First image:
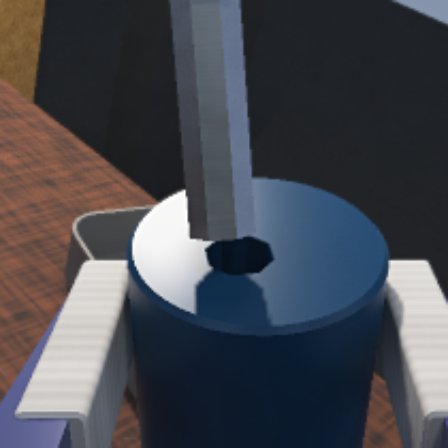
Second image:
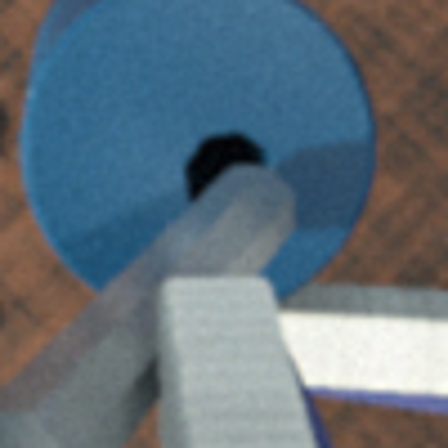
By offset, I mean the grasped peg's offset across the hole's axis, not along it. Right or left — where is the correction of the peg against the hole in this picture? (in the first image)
Right

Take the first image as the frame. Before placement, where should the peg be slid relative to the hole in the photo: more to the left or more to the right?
It should be slid more to the right.

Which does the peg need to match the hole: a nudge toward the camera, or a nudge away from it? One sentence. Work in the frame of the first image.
It needs a nudge away from the camera.

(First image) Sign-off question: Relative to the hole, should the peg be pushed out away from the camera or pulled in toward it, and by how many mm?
Out away from the camera, 2.0 mm

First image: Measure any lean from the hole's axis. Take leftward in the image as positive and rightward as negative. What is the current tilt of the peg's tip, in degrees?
-5°

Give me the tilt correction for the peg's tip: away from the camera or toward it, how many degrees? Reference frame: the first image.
Away from the camera, 21°

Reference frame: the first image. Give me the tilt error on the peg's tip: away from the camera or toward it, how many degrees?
Toward the camera, 21°
